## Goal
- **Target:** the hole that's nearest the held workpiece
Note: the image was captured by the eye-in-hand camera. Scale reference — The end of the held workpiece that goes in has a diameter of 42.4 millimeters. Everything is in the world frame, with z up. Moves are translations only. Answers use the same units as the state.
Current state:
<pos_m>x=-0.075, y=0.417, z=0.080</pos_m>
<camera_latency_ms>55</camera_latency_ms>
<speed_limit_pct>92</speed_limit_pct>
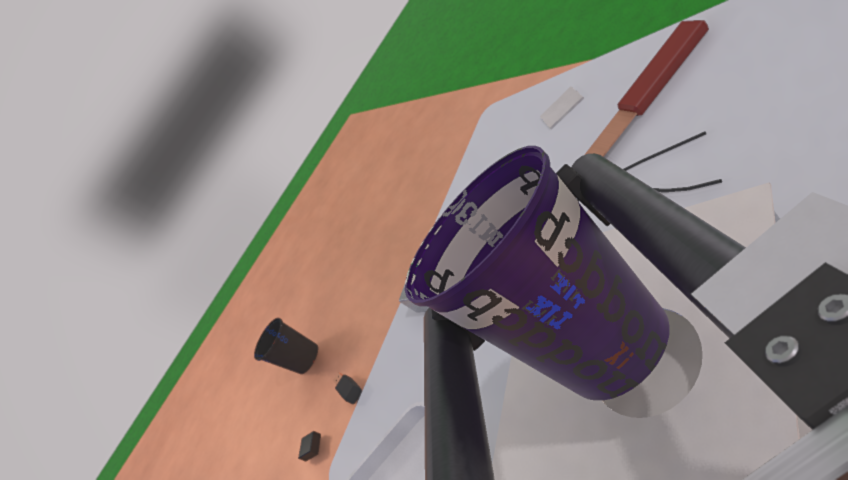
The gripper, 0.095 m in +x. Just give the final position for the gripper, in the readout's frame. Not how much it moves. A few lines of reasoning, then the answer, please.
Now at x=-0.075, y=0.417, z=0.080
Move by x=0.095, y=0.000, z=0.000
x: -0.075 + 0.095 = 0.020
y: 0.417 + 0.000 = 0.417
z: 0.080 + 0.000 = 0.080
=> x=0.020, y=0.417, z=0.080
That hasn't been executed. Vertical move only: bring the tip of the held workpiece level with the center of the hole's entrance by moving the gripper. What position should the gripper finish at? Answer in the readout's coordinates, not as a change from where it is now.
x=-0.075, y=0.417, z=0.053
